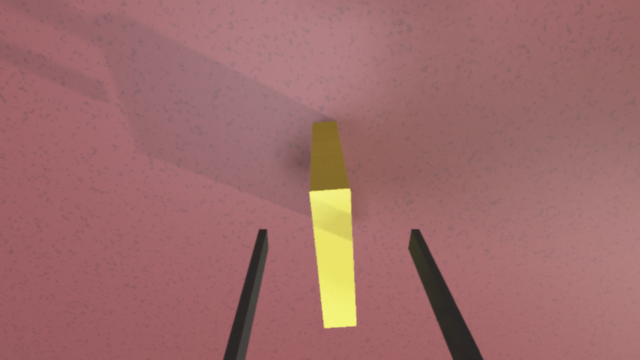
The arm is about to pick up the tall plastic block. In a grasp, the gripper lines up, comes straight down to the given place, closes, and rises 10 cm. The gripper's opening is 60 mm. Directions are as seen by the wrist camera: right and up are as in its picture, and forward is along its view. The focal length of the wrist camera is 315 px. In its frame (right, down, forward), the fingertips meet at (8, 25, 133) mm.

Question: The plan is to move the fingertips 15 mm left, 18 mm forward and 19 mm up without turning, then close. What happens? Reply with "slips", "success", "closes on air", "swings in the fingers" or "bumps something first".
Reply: success
